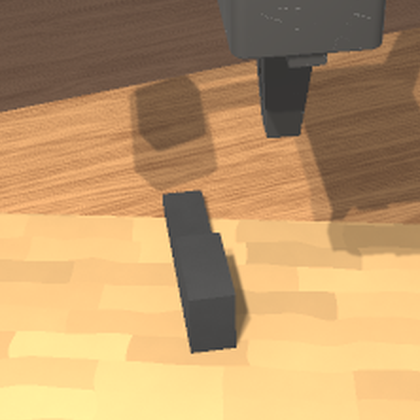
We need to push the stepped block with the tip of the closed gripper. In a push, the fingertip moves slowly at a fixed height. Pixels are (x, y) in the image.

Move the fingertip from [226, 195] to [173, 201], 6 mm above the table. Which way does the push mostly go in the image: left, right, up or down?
left

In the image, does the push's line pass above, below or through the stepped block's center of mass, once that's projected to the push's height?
Above it

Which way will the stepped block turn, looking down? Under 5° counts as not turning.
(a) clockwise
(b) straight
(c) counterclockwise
c
